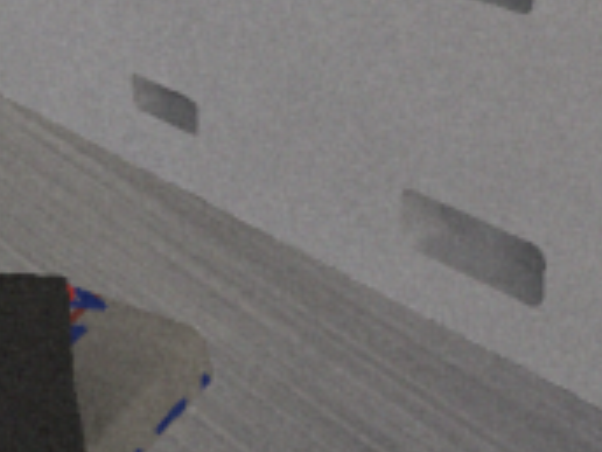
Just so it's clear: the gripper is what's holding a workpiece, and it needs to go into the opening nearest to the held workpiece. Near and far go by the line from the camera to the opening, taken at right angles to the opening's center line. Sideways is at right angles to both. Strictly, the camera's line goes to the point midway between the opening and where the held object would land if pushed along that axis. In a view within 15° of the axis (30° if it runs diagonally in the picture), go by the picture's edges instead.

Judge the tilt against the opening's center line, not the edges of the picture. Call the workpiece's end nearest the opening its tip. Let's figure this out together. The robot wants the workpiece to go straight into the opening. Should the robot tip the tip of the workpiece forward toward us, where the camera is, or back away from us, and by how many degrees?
Forward toward us, 4.6 degrees.
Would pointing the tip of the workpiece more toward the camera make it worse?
No
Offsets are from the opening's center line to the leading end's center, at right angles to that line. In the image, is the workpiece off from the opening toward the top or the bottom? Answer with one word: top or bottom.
top
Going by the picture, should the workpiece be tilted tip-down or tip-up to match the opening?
tip-down
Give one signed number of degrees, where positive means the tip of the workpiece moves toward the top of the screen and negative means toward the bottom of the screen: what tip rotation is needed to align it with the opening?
-17.6
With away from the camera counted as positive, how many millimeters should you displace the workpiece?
-1.3 mm
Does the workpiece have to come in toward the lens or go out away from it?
in
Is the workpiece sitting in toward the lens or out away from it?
out
